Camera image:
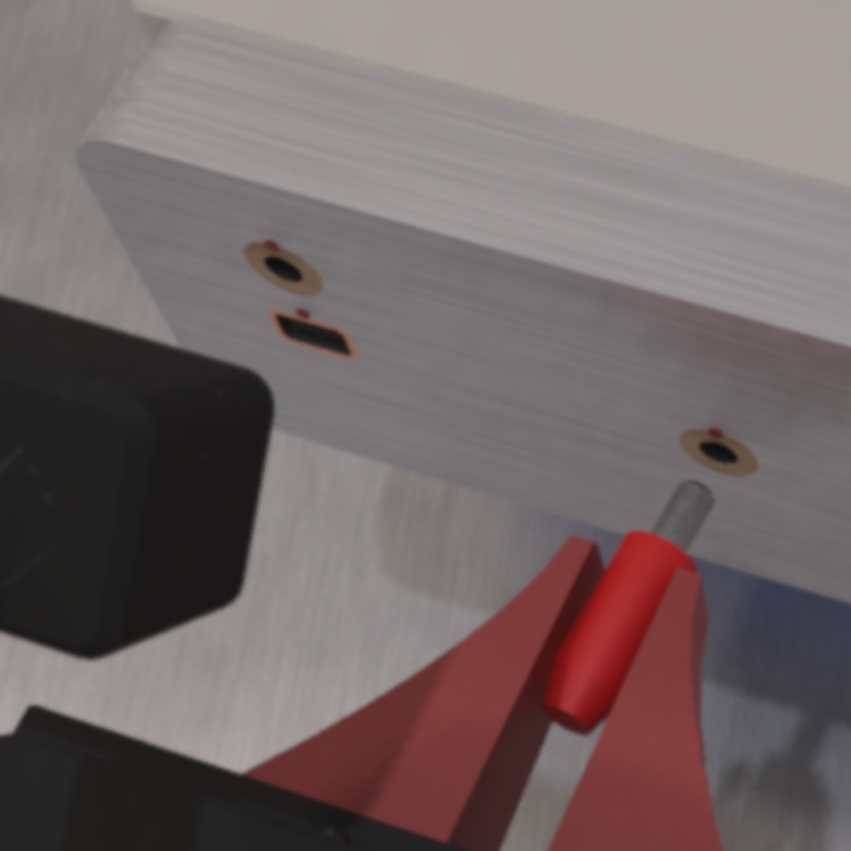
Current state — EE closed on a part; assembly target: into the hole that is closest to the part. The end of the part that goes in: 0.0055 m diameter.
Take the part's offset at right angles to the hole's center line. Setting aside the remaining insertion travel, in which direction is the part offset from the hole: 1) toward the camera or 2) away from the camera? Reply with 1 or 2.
1

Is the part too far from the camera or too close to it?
Too close to the camera, by 2.4 mm.

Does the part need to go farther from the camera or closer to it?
Farther from the camera, by 2.4 mm.

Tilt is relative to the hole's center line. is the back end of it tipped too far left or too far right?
left
